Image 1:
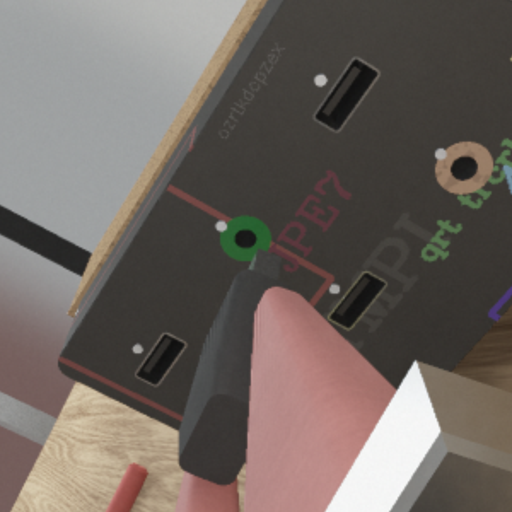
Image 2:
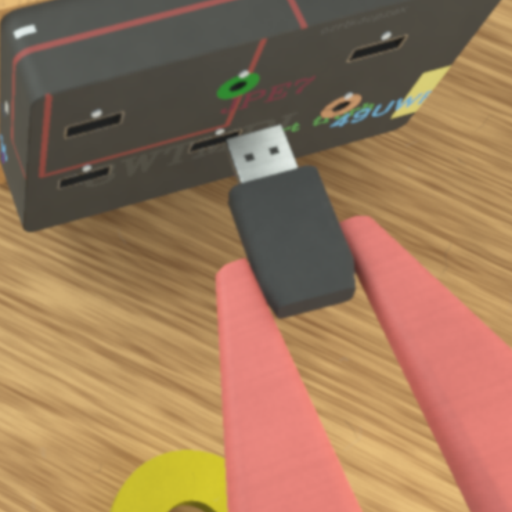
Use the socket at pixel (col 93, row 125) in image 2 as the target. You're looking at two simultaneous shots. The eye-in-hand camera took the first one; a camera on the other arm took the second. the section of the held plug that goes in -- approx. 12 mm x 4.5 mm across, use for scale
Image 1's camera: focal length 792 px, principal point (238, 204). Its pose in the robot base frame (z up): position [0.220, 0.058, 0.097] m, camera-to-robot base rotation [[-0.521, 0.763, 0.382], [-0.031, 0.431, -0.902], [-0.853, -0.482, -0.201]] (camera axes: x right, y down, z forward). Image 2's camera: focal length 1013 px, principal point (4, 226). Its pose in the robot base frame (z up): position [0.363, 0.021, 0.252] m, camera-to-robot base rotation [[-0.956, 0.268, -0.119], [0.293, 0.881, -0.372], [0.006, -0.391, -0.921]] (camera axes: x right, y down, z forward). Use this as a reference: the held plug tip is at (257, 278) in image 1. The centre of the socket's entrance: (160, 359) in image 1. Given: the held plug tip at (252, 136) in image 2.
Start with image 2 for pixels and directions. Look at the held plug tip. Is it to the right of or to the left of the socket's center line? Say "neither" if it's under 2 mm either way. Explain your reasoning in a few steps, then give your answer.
Tip at (252, 136), socket at (93, 125)
Gap along the axis ≈ 11.1 mm
Pushed straight in, it lands at (233, 93)
Its miss has a component of 140.5 px right
Scale that way ≈ 4.73 px/mm
Offset = 140.5 / 4.73 = 29.7 mm
Answer: right
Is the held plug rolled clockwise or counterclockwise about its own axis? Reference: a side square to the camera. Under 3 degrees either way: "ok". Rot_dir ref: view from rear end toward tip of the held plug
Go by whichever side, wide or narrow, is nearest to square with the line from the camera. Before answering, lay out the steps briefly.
Across its tip, its midline runs from (225, 144) to (280, 129)
Square to the camera, that would run from (225, 146) to (280, 126)
So it's rolled about 12° clockwise
Answer: clockwise
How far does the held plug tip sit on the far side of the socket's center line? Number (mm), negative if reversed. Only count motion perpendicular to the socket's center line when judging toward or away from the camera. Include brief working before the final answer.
Image 2: tip at (252, 136), socket at (93, 125)
Image 1: tip at (257, 278), socket at (160, 359)
Let g be the gap along the axis, d the offset away from image 2's camera, and s the offset to the right in image 2
s ≈ 29.7 mm
In image 2 it looks 14.8 mm out along the axis: 0.9 g + 0.43 d - 0.03 s = 14.8
In image 1 it looks 13.9 mm across the axis (right is positive): 1.0 d + 0.01 s = 13.9
Solving: g = 10.9 mm, d = 13.6 mm
Answer: +13.6
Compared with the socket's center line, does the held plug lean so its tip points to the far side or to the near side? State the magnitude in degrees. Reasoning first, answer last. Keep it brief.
If it were straight, the held plug would be seen about 69° from end-on
It's seen about 63° from end-on
Its rear end leans 69 - 63 = 6° to the near side, so its tip points to the far side
Answer: 6 degrees to the far side
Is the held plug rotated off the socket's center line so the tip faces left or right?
right
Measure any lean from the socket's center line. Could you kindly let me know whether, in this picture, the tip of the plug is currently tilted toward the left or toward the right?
The tip is tilted toward the right.
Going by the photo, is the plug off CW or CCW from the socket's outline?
It's off 10° CCW.
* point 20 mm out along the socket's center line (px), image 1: (147, 427)
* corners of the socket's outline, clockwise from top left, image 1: (164, 332), (186, 343), (156, 385), (135, 375)
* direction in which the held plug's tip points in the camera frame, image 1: [0.14, -0.46, 0.88]
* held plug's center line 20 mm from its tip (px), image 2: (283, 217)
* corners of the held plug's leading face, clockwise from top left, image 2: (225, 139), (280, 123), (279, 134), (225, 149)
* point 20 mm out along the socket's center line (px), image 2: (125, 207)
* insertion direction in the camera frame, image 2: [-0.29, -0.88, 0.37]
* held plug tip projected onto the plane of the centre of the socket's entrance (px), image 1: (258, 248)
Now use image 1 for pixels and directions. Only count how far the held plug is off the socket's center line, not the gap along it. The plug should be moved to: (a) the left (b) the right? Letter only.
a
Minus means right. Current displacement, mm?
-16.2 mm
